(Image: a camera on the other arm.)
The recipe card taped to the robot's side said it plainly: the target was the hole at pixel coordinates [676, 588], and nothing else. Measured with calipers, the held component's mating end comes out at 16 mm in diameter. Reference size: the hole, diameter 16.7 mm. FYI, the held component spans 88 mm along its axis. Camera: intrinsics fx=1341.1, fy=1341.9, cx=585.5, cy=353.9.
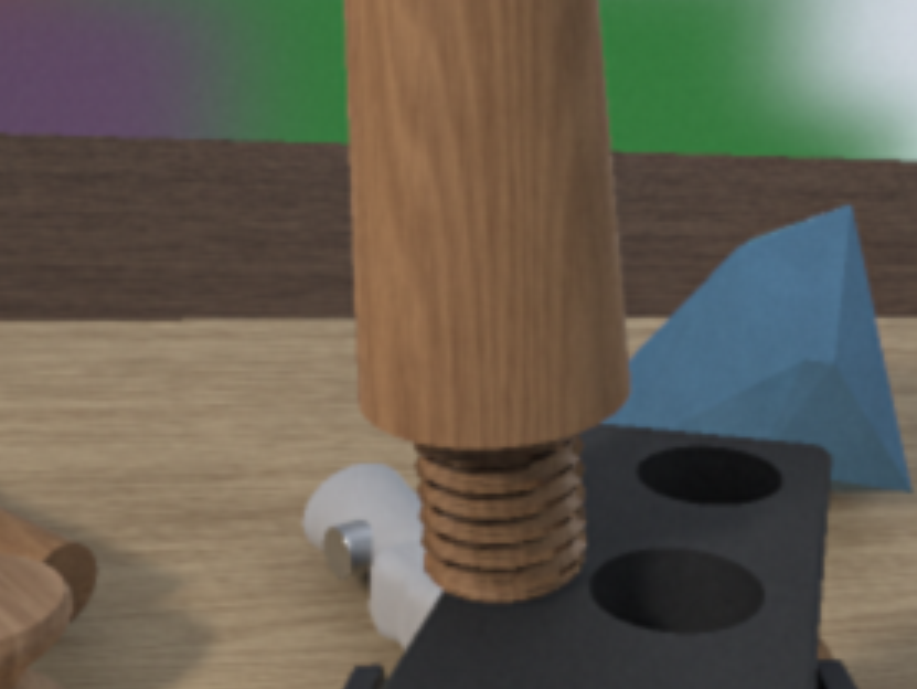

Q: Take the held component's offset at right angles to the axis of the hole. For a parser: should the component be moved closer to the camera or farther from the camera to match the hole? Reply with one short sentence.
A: It should be moved closer to the camera.
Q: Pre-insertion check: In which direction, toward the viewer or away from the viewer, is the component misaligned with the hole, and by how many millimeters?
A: Away from the viewer, 2.9 mm
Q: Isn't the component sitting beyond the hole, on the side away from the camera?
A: Yes
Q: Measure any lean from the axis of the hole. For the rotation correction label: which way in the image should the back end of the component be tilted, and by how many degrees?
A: Right, 3°
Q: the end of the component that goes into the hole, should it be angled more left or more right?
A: left
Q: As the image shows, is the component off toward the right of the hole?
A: No
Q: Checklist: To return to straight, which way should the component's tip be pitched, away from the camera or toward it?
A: The tip should be pitched 3° toward the camera.
